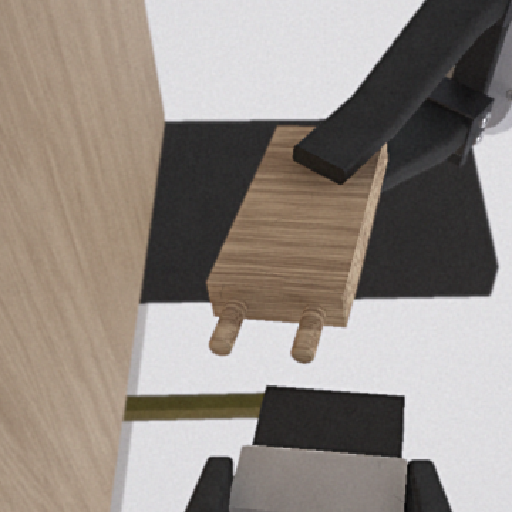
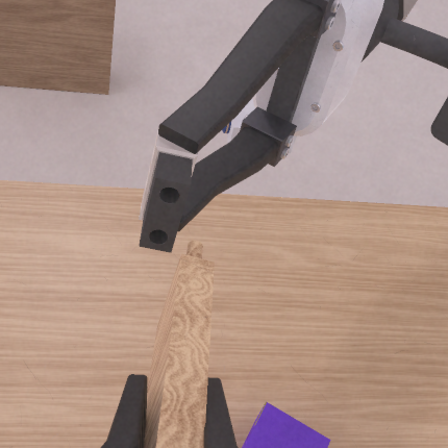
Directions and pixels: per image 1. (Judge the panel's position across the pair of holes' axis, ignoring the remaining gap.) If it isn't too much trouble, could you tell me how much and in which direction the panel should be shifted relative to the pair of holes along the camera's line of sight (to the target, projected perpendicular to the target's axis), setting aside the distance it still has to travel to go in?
8.6 mm away from the camera
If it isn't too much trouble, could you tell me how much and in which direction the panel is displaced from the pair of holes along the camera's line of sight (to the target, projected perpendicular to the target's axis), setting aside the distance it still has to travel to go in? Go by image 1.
8.6 mm toward the camera
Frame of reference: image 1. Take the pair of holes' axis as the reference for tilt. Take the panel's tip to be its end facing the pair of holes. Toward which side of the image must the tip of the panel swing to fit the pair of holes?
Right
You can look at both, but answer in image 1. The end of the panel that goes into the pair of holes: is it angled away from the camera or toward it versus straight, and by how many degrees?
Toward the camera, 2.1°
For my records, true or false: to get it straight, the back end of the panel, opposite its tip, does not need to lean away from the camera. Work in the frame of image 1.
True
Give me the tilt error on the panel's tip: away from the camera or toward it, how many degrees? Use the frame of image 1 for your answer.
Toward the camera, 2.1°
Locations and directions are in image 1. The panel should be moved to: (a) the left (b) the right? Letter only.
b
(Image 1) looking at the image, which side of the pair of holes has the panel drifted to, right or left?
left
